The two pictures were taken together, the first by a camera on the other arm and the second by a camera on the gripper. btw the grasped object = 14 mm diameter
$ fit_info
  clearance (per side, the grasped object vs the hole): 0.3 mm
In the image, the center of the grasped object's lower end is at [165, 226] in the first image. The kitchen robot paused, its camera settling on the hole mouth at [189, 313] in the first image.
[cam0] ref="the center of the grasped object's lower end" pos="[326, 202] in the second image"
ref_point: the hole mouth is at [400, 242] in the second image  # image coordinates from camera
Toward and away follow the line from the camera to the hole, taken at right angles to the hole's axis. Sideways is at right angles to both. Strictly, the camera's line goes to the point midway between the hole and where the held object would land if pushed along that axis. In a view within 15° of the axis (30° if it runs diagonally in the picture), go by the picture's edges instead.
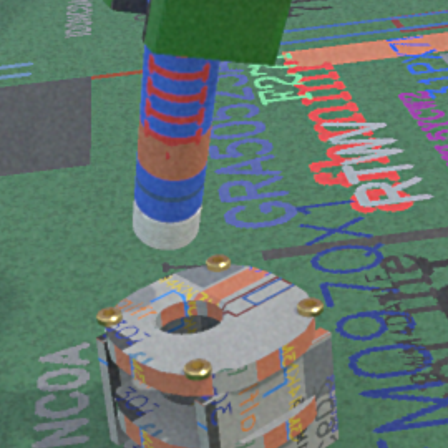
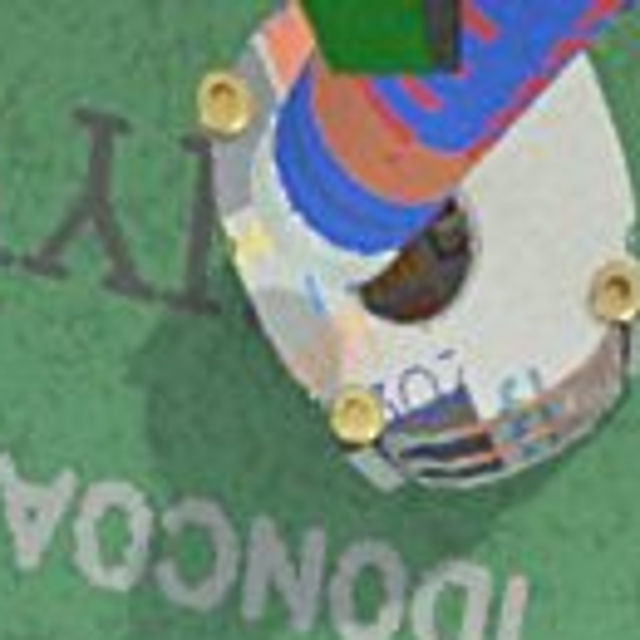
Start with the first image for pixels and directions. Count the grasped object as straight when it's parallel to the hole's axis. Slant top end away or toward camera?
away
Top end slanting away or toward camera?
toward
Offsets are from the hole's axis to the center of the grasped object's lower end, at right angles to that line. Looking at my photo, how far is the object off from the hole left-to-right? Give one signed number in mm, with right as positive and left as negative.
-2.8 mm
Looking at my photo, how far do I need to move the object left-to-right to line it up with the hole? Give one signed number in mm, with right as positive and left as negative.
+2.8 mm
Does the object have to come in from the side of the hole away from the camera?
Yes
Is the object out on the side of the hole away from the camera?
Yes
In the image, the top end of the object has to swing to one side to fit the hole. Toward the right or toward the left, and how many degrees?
Toward the left, 8°
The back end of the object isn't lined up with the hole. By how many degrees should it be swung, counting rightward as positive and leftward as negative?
-8°
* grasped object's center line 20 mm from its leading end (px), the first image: [171, 162]
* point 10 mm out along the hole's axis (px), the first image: [184, 271]
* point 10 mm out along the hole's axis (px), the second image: [385, 211]
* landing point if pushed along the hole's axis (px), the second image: [362, 263]
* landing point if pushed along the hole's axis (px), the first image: [175, 306]
